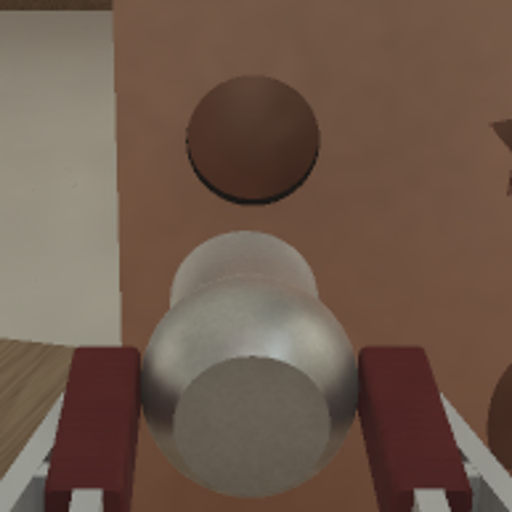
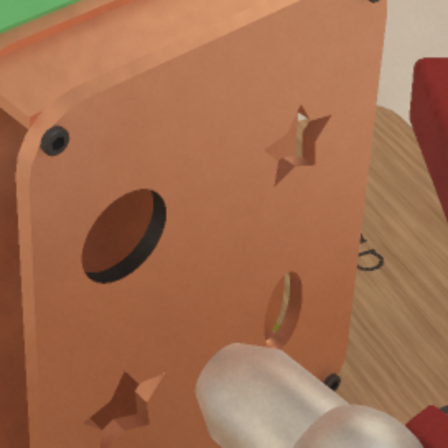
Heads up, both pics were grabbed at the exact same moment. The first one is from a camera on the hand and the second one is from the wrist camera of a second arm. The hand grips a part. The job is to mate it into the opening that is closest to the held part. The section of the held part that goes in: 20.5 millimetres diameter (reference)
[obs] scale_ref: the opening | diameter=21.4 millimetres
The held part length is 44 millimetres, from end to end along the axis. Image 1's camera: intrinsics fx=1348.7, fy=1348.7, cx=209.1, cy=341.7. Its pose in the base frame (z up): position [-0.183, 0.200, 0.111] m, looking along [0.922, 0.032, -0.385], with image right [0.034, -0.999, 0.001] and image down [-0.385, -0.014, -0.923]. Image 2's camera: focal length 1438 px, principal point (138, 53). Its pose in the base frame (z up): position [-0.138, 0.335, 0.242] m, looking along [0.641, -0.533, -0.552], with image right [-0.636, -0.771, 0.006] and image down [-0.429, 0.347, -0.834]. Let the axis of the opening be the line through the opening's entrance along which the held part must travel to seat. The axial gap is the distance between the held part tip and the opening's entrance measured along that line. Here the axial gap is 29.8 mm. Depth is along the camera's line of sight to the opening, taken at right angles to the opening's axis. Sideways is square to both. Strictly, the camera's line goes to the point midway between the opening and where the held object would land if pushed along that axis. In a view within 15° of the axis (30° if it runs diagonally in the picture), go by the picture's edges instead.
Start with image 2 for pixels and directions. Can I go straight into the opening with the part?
No. Swing the part's back end 3 degrees towards the camera, pivoting on its tip. Move the part 8.2 mm up in the image and 9.8 mm towards the camera. Then slide it straight in.
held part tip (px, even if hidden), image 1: (242, 280)
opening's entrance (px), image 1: (252, 141)
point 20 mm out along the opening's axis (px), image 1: (252, 175)
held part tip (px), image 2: (220, 372)
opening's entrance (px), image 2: (124, 236)
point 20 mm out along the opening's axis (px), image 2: (192, 291)
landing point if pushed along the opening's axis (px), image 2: (120, 287)
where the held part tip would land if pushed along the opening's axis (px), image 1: (245, 217)
